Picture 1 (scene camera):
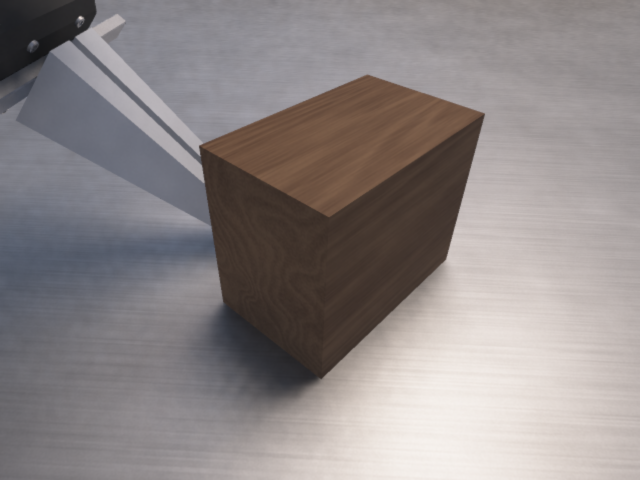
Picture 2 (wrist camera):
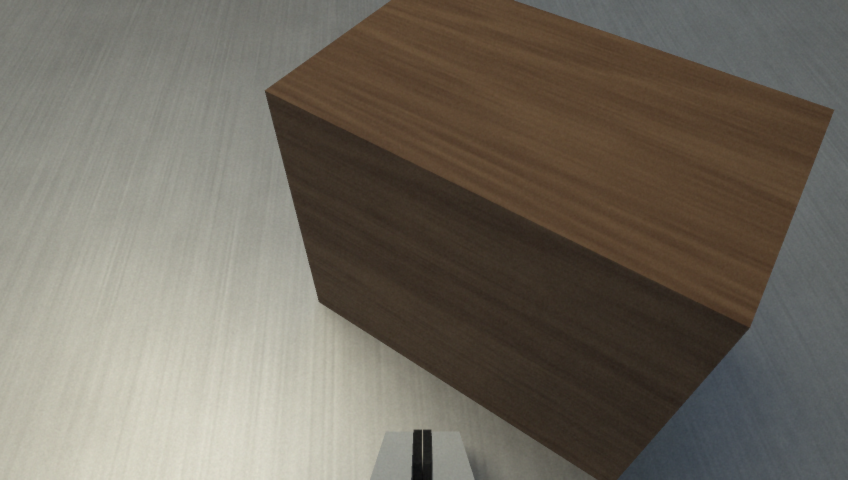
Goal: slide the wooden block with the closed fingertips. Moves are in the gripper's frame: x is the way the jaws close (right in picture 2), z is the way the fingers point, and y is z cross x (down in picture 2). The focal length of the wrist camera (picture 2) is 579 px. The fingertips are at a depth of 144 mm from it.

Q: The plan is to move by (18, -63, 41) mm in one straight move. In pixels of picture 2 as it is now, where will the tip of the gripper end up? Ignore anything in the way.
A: (483, 182)

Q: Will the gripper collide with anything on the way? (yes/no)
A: yes
